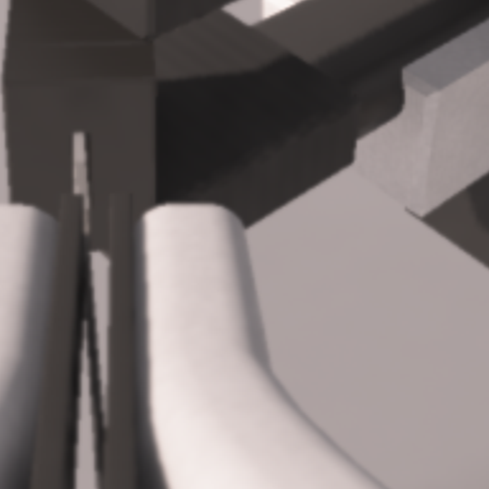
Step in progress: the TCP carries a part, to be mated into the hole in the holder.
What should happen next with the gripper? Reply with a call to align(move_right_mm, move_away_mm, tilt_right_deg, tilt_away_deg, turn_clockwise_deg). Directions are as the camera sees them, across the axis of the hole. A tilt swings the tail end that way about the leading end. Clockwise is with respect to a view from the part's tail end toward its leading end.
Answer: align(0.2, 4.9, -3, 7, 0)
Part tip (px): (79, 172)
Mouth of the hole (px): (81, 172)
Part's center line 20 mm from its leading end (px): (92, 348)
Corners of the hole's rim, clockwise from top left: (73, 137), (87, 136), (89, 206), (75, 206)
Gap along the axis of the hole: 5.7 mm
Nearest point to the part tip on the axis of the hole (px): (81, 219)
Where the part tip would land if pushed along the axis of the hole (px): (79, 127)
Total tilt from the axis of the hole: 8°
